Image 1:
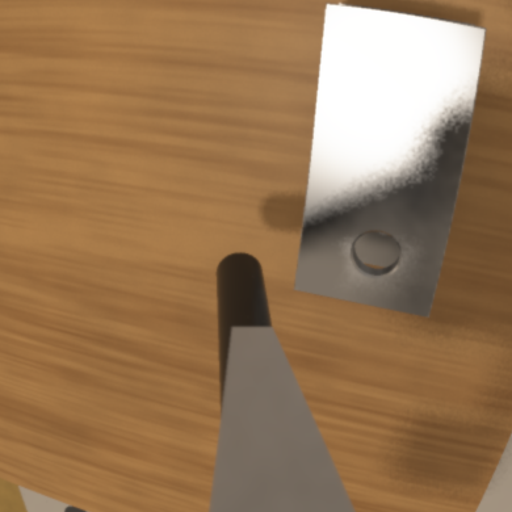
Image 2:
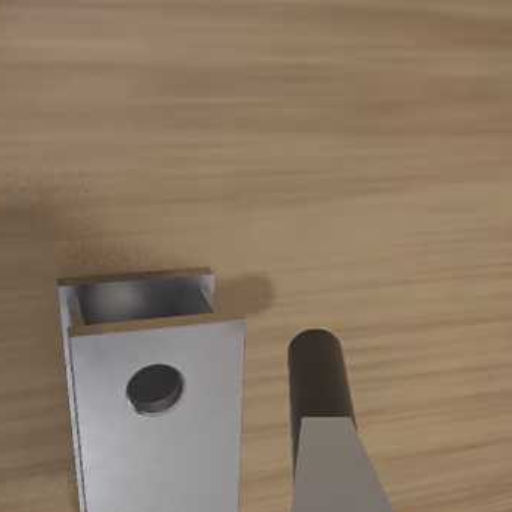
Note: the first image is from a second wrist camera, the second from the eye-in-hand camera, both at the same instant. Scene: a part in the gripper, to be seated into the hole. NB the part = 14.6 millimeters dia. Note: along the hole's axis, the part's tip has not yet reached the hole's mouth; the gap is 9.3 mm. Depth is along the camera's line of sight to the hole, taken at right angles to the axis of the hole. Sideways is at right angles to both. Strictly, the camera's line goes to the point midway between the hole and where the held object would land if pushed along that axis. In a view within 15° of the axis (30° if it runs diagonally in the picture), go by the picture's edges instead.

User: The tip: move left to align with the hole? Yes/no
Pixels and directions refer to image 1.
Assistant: No
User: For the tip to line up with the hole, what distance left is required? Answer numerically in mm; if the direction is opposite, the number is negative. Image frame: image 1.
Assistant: -37
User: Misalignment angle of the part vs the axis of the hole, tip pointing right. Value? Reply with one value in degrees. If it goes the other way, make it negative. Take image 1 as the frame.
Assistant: -19
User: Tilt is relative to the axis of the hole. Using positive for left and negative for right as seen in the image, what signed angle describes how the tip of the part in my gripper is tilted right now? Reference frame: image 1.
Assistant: 19°
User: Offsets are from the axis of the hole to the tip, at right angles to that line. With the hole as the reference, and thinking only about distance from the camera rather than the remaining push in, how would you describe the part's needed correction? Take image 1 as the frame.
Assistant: Closer to the camera
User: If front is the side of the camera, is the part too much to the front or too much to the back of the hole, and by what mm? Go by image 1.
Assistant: Too much to the back, 21 mm.
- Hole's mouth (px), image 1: (376, 254)
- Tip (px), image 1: (239, 273)
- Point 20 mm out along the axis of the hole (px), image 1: (370, 282)
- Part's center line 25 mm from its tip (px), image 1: (243, 315)
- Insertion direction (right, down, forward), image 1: [0.33, -0.43, 0.84]
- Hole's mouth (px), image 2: (156, 390)
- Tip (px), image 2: (314, 353)
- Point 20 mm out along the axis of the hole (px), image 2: (172, 432)
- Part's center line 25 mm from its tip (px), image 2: (320, 403)
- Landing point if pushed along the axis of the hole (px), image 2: (302, 337)
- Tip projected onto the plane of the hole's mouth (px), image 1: (247, 261)
